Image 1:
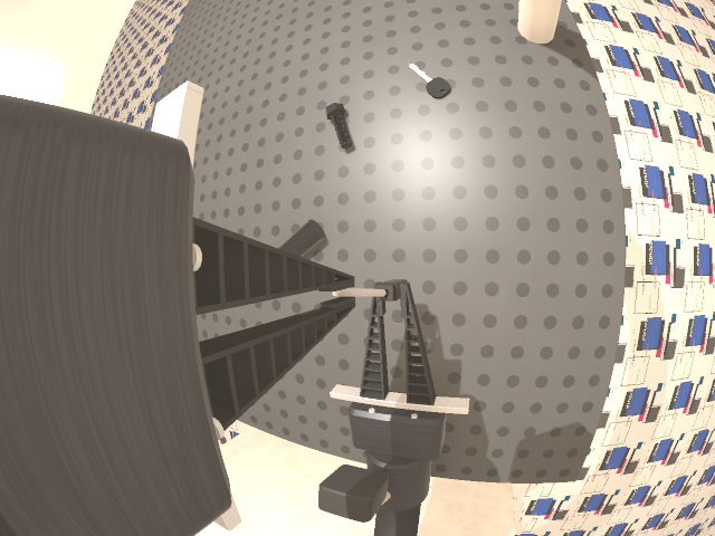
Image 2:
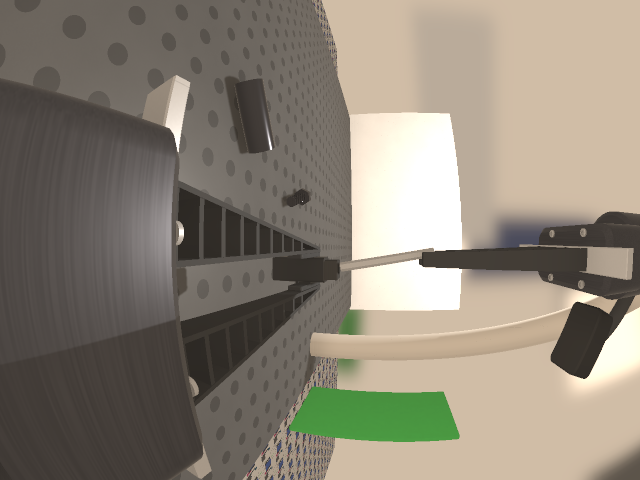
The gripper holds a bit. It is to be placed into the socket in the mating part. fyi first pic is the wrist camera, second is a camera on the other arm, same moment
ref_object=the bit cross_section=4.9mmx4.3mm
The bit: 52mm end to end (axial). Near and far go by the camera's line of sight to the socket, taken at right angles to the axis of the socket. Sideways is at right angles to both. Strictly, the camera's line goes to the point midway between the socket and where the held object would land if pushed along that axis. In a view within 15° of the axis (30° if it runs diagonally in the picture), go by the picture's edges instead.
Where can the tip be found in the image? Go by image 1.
x=382, y=292
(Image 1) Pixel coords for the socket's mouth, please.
x=385, y=292
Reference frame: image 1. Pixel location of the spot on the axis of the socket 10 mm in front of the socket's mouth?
x=380, y=294
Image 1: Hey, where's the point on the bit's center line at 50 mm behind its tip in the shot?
x=337, y=292
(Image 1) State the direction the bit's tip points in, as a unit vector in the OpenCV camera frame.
[0.52, 0.08, 0.85]
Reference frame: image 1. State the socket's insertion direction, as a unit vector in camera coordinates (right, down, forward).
[0.38, -0.04, 0.92]
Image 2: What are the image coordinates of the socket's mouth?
x=338, y=269
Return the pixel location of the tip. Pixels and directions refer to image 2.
x=339, y=267
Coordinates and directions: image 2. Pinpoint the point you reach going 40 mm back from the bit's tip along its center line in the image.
x=413, y=255
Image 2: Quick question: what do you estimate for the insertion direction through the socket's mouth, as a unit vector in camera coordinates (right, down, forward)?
[-0.97, 0.00, 0.23]
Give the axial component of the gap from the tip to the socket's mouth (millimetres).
0.5 mm
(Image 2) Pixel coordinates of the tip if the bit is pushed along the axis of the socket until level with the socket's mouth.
x=338, y=267
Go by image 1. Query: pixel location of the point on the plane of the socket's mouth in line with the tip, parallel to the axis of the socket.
x=383, y=292
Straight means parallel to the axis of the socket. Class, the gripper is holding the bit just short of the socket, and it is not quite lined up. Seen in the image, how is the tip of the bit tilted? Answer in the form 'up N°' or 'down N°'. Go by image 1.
down 9°
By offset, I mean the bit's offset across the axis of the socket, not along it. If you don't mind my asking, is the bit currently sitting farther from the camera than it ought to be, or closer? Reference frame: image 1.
farther
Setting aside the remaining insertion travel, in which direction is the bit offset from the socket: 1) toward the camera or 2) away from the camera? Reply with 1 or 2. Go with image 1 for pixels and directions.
2
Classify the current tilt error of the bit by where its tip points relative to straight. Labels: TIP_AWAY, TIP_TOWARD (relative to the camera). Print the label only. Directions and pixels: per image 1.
TIP_TOWARD
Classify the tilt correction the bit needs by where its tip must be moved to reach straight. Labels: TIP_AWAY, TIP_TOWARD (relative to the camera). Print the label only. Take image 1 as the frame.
TIP_AWAY
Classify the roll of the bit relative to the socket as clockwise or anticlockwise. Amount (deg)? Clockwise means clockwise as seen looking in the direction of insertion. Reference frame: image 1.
Can't tell exactly from this view: somewhere between 18° clockwise and 16° anticlockwise. I'd look again from closer, or from another side.
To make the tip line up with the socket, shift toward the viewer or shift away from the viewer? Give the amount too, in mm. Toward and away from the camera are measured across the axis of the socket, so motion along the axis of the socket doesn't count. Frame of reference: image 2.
0.0 mm
